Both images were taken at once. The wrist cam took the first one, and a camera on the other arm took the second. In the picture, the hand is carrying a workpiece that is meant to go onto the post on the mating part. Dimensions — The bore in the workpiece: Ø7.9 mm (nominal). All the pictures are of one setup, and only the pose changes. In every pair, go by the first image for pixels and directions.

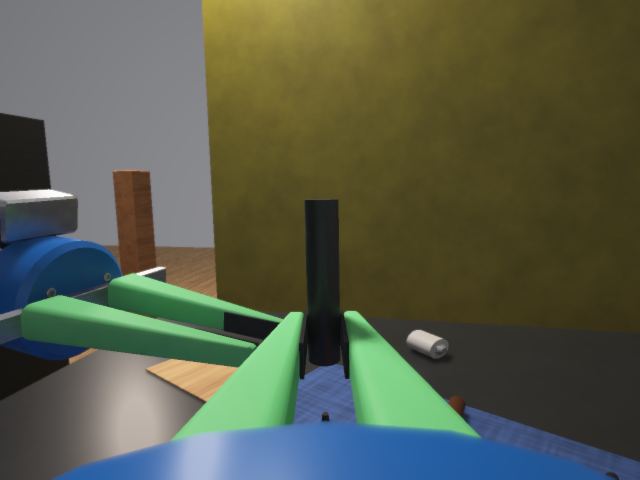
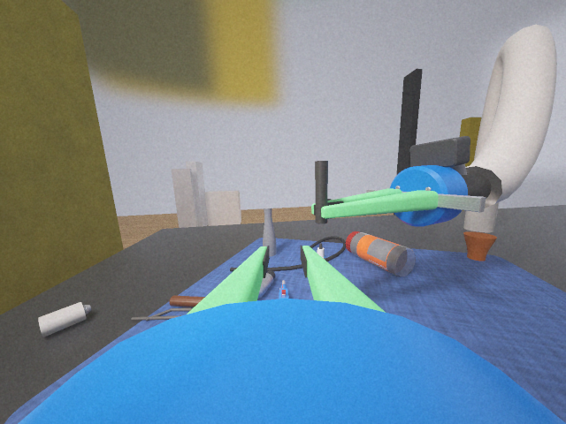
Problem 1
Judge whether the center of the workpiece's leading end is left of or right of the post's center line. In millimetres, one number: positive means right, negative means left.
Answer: 0
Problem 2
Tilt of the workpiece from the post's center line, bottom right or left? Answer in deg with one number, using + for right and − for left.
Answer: 0
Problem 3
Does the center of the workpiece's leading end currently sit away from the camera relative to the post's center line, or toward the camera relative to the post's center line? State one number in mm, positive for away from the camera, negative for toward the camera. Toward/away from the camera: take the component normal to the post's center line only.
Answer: 0
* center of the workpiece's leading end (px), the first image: (324, 359)
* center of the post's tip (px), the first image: (325, 413)
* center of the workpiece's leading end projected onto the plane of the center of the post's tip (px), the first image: (325, 414)
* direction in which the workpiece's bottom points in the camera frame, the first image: [0.02, 0.99, 0.13]

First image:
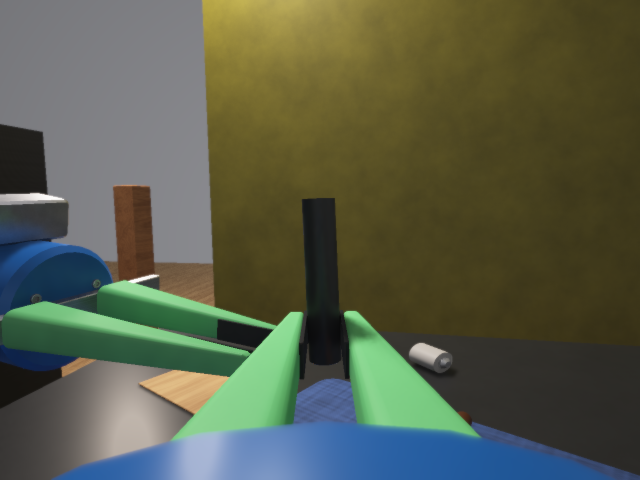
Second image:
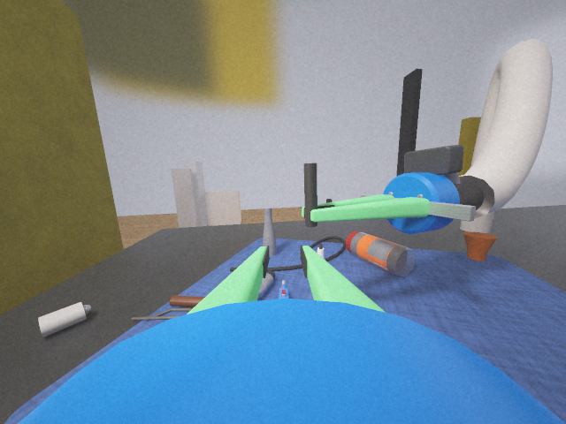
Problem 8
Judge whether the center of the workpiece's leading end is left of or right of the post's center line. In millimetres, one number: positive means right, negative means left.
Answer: 1
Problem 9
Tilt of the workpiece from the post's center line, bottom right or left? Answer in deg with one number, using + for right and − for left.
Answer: 2
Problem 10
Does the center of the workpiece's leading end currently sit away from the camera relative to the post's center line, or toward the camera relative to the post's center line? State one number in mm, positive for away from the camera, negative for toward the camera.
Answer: 9
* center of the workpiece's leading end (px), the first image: (325, 359)
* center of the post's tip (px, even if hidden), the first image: (323, 426)
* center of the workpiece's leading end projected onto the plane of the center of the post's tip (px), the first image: (325, 410)
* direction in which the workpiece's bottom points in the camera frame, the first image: [0.04, 1.00, 0.07]

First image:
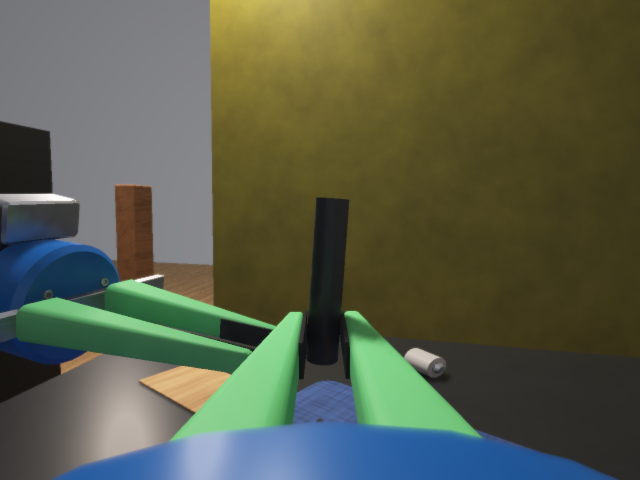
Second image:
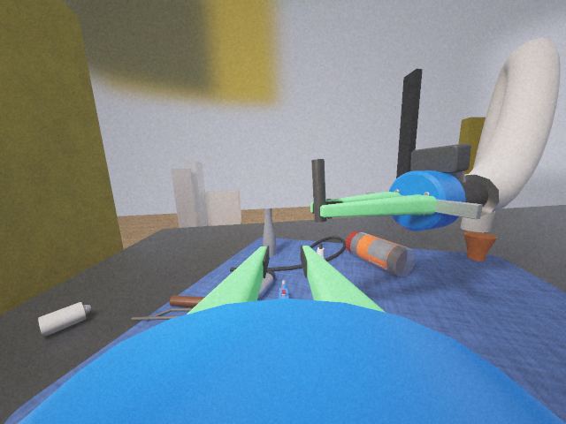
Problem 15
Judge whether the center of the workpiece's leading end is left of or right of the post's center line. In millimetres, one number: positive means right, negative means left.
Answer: 0
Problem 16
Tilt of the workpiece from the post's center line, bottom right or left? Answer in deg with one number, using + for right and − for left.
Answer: -3
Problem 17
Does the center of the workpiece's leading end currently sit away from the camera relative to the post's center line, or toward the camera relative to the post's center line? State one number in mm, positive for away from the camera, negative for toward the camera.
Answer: 0
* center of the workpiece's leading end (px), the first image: (321, 359)
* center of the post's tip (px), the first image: (319, 420)
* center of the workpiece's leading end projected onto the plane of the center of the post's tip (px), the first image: (320, 420)
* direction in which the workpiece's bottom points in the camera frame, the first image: [-0.07, 1.00, 0.06]
